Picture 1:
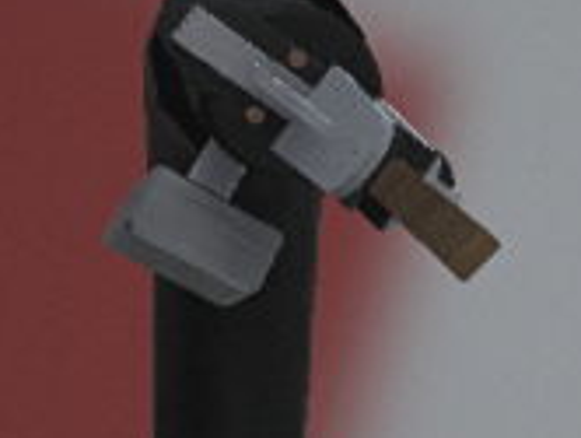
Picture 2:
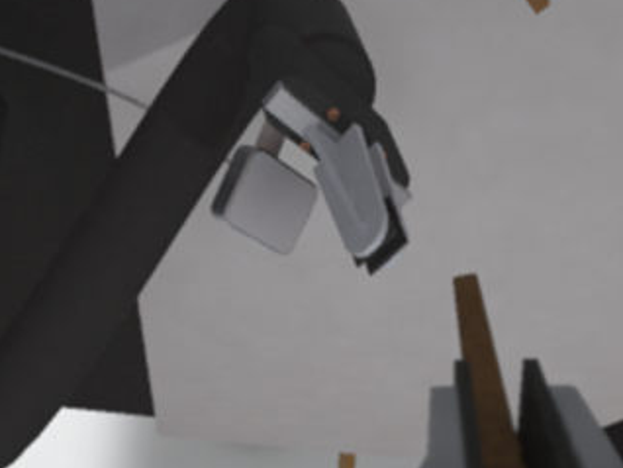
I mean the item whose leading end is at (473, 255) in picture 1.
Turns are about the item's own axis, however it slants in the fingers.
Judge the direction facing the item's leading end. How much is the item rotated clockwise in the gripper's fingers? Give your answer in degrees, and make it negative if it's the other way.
+9

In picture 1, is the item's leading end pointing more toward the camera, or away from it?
Toward

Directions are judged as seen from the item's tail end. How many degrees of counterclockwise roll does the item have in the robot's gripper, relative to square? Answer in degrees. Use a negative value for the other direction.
+9

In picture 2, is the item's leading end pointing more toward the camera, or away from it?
Away

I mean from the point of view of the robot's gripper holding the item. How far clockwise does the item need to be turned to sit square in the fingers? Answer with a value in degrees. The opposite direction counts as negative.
+9
